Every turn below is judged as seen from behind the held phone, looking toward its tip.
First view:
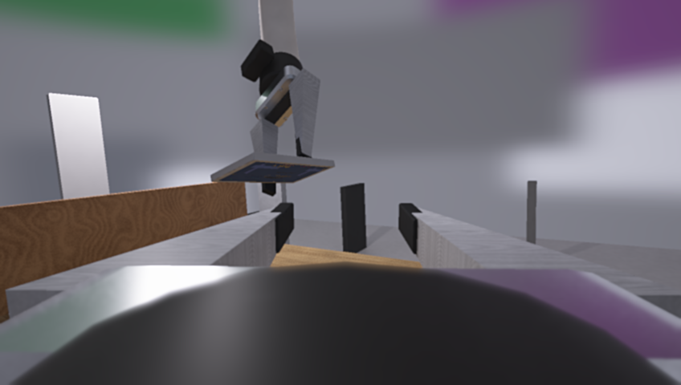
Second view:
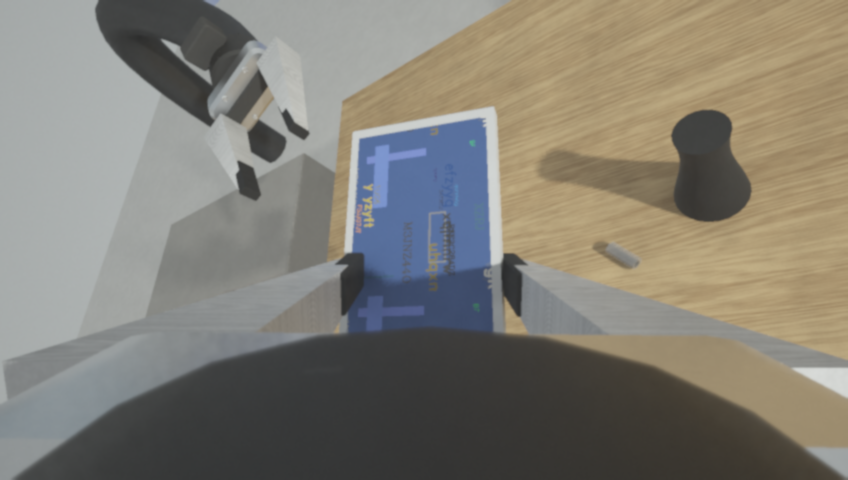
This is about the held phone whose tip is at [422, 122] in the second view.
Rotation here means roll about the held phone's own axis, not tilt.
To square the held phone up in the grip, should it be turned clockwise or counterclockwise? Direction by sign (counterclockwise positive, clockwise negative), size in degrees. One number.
-18
